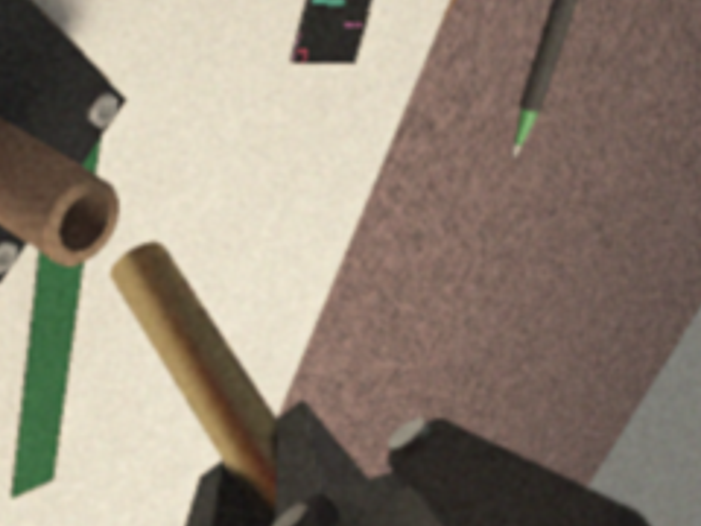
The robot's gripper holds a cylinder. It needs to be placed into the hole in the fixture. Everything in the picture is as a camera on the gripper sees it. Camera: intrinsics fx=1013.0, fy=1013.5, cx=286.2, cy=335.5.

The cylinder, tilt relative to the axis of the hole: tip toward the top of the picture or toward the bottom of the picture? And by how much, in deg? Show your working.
Tip at [138, 263]
30 mm back along its center line: [229, 406]
If it were straight, that would be at [270, 347]
The difference has a component of 73.2 px toward the bottom of the picture
At about 6.49 px/mm, that's 73.2 / 6.49 = 11.3 mm
Its back end leans asin(11.3 / 30) = 22° that way, so its tip points toward the top of the picture
Answer: 22 degrees up
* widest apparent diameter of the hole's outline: 64 px
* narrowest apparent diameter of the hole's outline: 43 px
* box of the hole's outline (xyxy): [59, 193, 109, 252]
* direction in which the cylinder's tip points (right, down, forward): [-0.52, -0.77, 0.36]
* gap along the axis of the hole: 15.0 mm
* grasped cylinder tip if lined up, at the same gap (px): [142, 259]
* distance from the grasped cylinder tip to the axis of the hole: 1.0 mm
